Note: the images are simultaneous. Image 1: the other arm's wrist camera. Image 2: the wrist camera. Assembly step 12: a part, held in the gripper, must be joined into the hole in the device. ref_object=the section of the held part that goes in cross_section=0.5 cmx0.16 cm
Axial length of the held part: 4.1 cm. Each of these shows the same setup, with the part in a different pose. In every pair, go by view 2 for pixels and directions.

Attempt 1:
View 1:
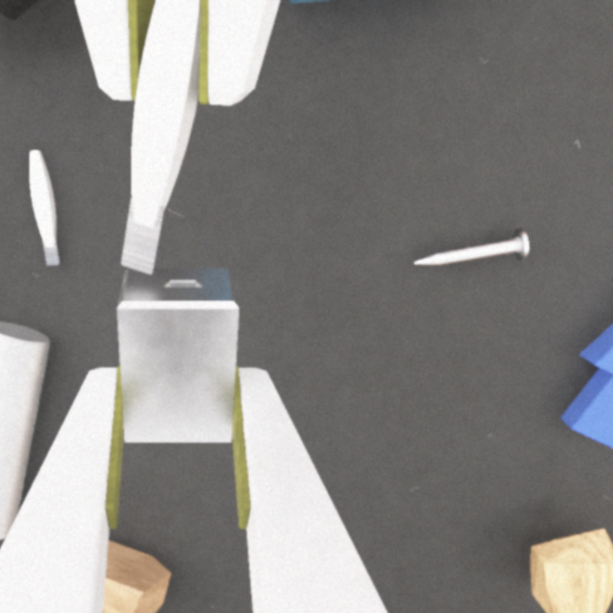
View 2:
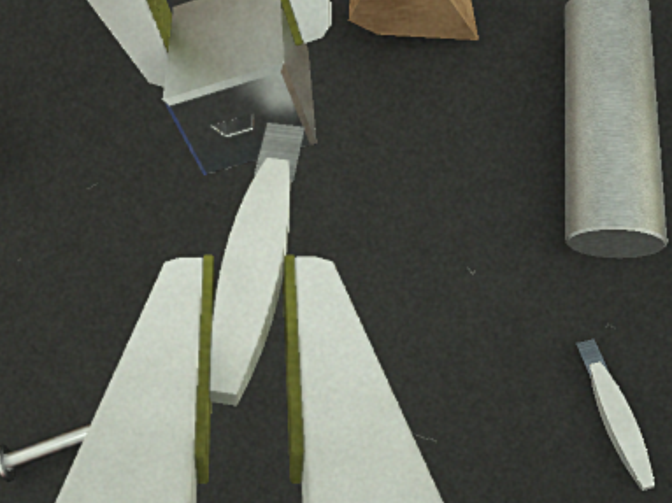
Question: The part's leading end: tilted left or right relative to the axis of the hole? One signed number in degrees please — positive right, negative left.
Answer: 10.6
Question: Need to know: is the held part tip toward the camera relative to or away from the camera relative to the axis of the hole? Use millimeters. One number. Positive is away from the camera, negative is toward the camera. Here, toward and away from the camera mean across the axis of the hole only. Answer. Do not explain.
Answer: -1
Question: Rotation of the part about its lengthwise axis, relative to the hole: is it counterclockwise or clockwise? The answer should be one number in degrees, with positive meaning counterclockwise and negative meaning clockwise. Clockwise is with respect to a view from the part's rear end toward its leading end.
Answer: -20.3
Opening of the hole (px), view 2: (235, 126)
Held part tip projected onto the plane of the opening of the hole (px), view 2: (285, 120)

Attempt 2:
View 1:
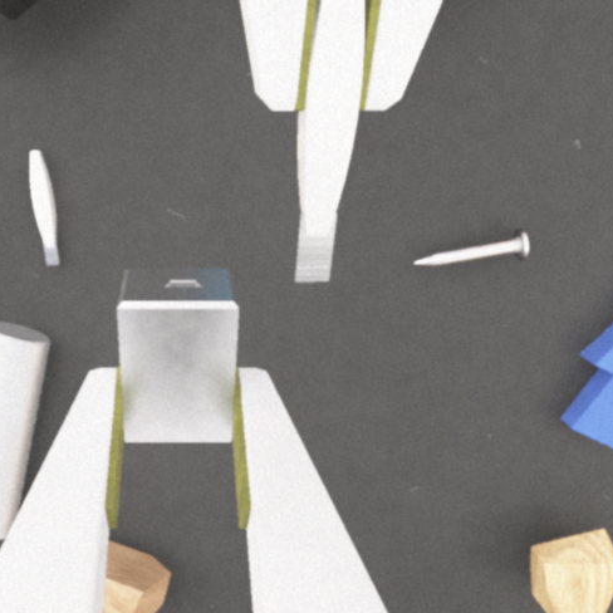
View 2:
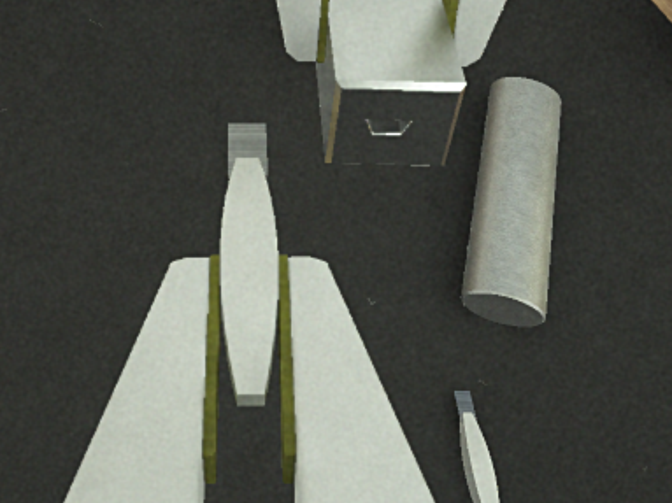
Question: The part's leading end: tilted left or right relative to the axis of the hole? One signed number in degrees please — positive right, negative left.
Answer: -0.3
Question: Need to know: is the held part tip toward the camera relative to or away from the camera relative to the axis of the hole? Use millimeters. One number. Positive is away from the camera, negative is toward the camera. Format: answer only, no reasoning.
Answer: -3
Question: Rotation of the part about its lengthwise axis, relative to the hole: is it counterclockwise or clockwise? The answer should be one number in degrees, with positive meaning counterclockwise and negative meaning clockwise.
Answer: 1.9
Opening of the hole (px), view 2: (387, 127)
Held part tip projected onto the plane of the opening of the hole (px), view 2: (247, 125)

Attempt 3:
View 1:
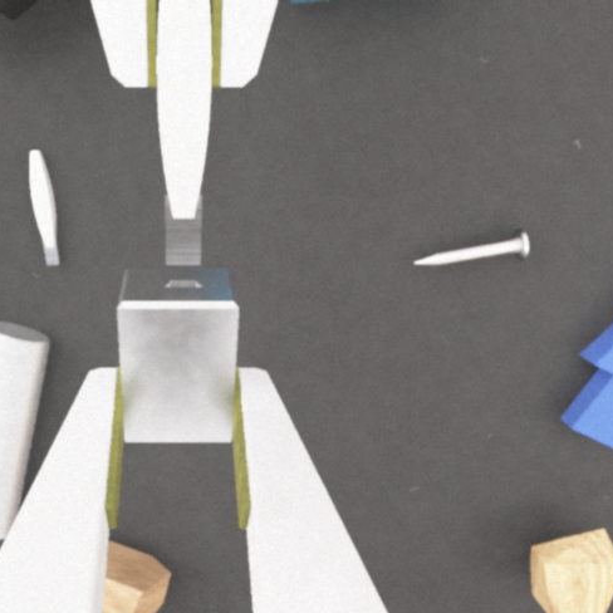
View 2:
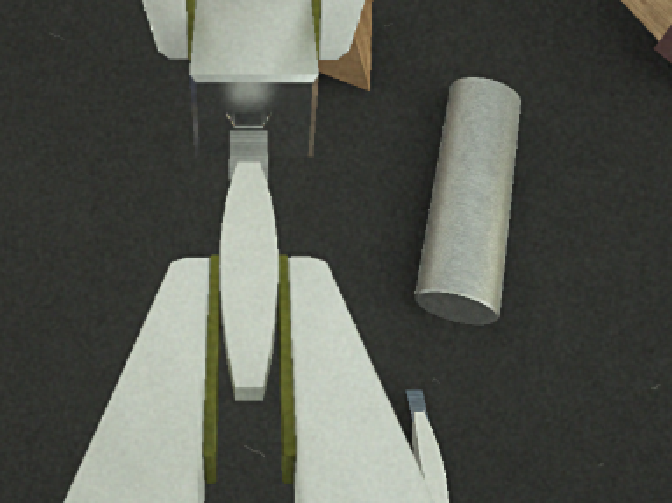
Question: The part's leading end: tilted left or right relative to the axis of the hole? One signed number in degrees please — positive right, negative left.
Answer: 0.0
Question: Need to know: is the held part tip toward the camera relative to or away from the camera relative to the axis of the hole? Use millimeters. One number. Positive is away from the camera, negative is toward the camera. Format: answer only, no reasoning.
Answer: 0
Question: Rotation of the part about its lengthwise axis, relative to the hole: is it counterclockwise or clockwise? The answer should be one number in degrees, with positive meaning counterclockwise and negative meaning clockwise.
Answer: 0.0
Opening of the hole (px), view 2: (248, 119)
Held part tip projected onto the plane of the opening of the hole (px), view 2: (248, 119)

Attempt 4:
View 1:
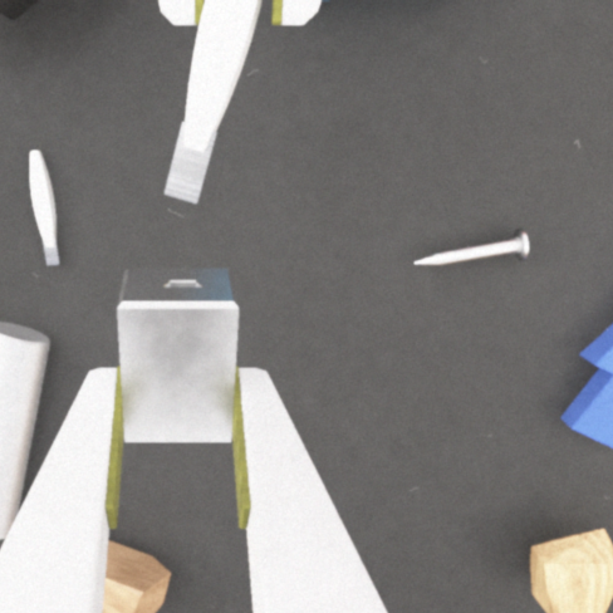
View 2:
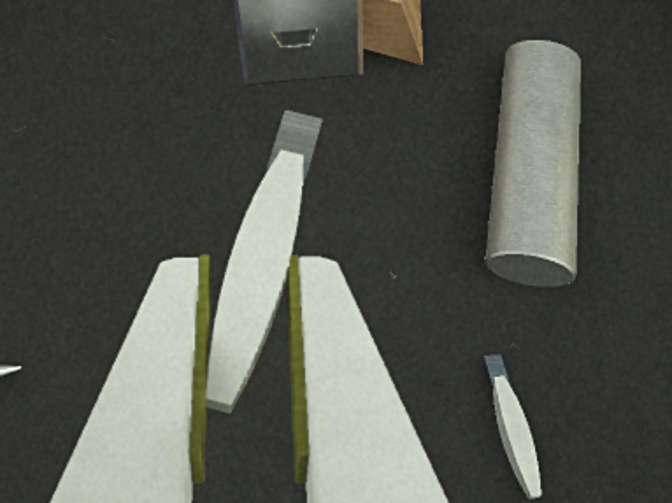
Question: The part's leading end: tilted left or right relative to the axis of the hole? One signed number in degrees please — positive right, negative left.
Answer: 15.4
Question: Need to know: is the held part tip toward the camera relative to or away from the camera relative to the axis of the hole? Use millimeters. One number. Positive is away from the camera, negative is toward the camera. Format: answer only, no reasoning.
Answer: 5
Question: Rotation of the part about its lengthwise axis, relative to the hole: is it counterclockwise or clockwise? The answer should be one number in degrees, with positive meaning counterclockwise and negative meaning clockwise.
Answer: -11.7
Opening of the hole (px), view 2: (295, 38)
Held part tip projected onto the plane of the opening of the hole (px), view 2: (299, 70)

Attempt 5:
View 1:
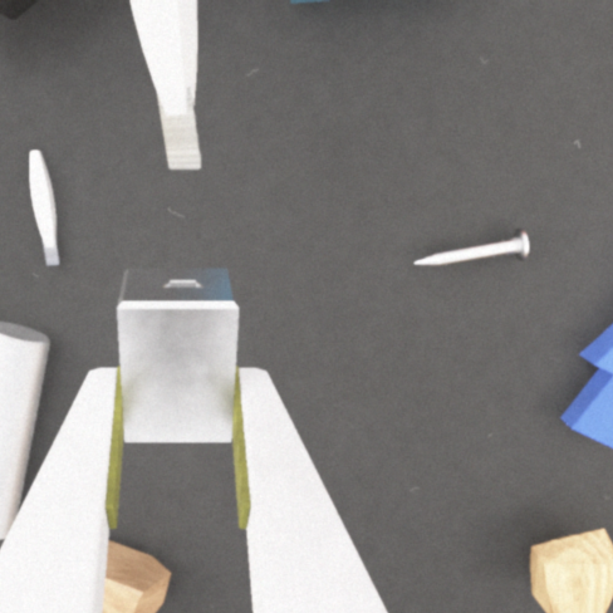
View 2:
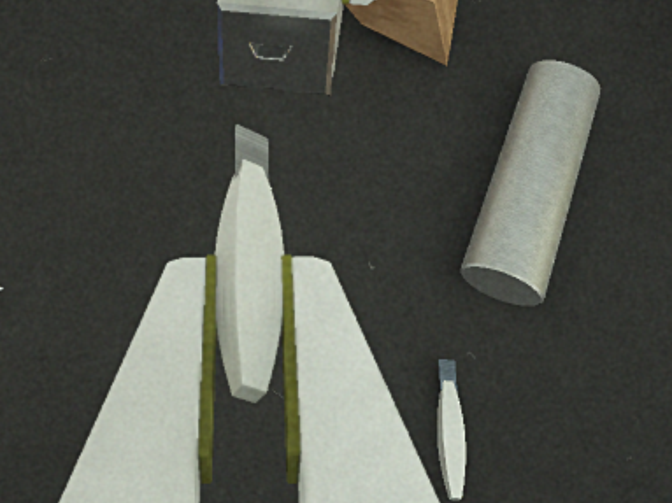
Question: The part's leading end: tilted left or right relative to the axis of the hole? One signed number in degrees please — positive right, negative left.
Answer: -8.5
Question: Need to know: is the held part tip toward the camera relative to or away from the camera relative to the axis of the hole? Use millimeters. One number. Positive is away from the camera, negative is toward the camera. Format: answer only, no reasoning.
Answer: 2
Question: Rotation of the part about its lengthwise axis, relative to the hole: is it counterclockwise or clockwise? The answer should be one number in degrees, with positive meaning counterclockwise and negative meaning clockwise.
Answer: -29.9
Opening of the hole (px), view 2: (269, 52)
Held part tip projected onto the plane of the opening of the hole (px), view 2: (265, 63)
